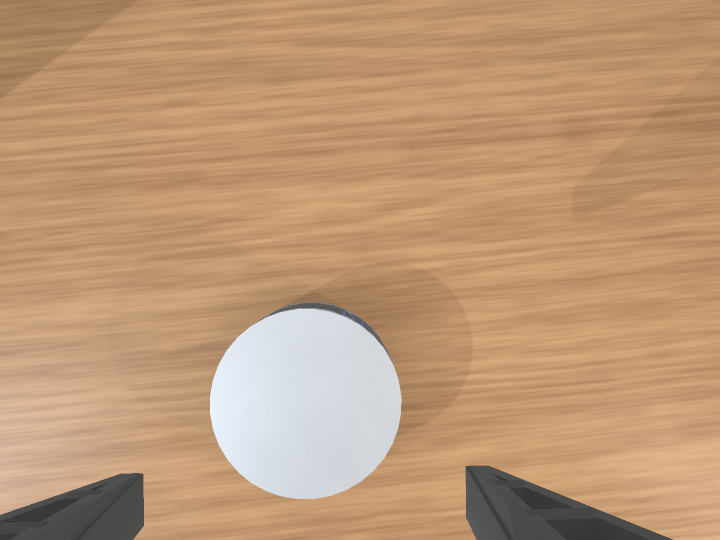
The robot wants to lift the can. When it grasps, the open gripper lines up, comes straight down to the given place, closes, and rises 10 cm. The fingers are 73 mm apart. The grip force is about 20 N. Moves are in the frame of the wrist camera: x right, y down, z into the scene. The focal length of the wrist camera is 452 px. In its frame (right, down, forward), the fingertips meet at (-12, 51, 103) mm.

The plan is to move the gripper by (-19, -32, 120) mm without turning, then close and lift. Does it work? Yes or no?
No

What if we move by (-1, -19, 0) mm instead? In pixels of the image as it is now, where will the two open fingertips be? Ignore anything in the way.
(140, 415) and (462, 409)

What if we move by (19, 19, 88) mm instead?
(290, 438) and (463, 435)
